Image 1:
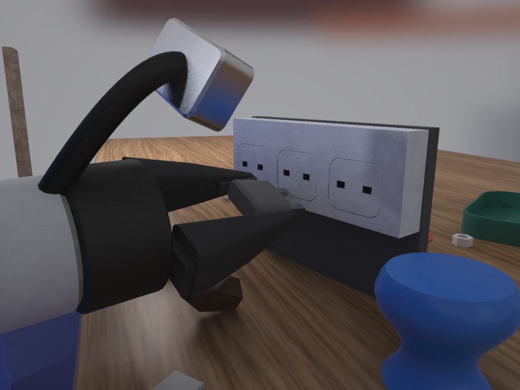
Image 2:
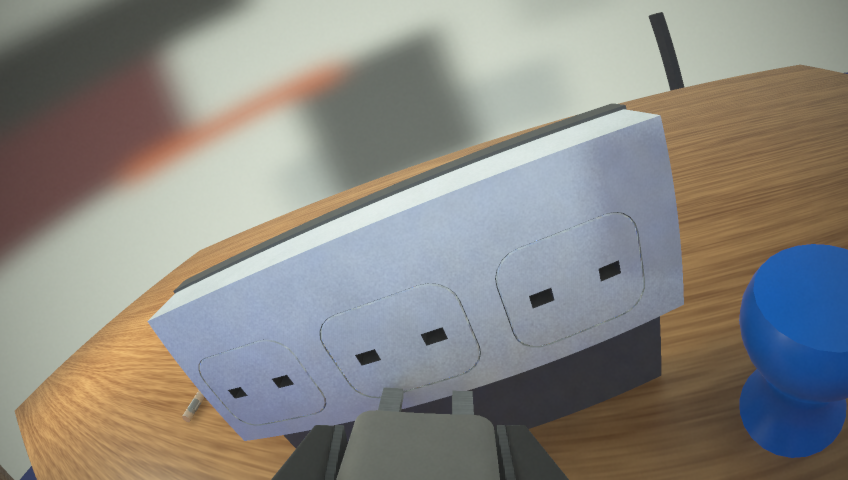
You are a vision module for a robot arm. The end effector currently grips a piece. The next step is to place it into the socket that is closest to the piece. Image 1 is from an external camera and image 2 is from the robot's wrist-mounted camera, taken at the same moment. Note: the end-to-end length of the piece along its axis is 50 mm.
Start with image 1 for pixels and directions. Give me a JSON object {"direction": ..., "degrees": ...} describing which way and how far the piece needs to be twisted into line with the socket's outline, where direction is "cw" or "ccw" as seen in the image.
{"direction": "ccw", "degrees": 22.7}
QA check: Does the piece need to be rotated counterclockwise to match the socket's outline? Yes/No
Yes
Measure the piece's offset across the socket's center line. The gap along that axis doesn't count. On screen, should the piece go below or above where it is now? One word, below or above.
above
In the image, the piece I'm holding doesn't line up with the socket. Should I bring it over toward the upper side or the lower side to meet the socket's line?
upper
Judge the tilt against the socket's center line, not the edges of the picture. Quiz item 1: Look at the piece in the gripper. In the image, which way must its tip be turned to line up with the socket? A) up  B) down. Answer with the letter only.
A
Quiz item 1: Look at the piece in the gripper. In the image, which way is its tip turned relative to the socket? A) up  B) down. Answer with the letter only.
B
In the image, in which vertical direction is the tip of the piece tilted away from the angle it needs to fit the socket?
Down
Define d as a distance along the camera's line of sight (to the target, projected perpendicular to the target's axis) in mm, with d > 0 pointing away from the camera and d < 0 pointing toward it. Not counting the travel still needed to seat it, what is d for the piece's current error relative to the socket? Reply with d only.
4.2
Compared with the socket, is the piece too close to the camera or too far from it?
Too far
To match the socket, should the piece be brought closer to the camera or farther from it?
Closer
